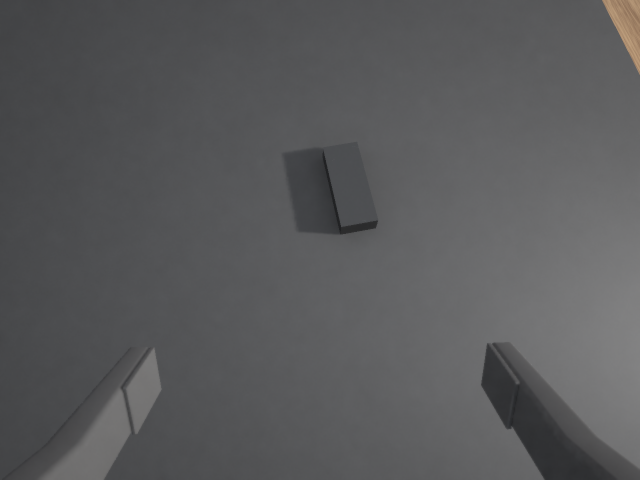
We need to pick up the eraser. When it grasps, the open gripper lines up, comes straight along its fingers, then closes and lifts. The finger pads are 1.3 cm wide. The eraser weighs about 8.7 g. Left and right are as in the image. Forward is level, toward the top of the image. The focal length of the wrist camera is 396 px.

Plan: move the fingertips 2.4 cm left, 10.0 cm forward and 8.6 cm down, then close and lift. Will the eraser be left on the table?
Yes
